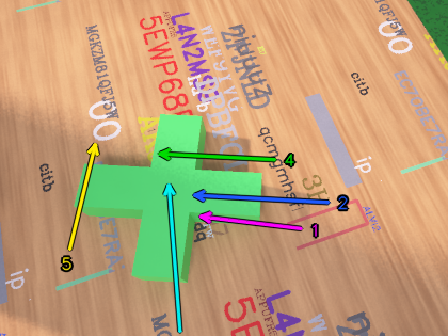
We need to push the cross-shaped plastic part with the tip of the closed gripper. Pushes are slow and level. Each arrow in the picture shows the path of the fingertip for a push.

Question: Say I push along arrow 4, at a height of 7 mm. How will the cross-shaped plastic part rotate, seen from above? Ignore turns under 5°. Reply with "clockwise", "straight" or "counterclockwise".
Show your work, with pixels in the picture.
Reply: The push goes from (274, 159) to (160, 153).
In the picture, it goes mostly left.
The center of mass is at (173, 194).
The push's line passes above the center of mass.
Pushing left, above the center of mass, turns it counterclockwise.
Answer: counterclockwise
